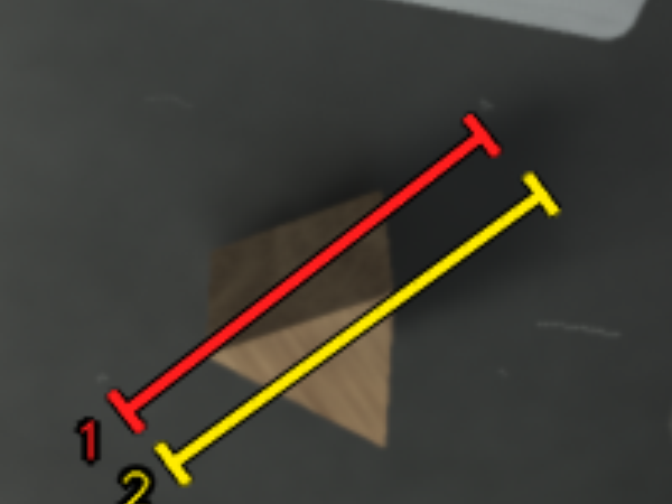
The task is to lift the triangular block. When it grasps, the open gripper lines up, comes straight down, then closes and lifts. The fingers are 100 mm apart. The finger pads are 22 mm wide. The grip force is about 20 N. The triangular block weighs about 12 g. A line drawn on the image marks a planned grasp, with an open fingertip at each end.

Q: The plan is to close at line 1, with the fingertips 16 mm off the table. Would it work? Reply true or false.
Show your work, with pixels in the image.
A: Open fingertips: (126, 411) and (481, 135)
Way in: clear.
The fingers overlap it by 11 mm from their tips.
Width at the pads: 34 mm
Once gripped, the pads press on it head-on.
Weight: about 12 g
Center of mass: (325, 313), 10 mm horizontally from the middle of where it's gripped
The pads can hold that.
Answer: true
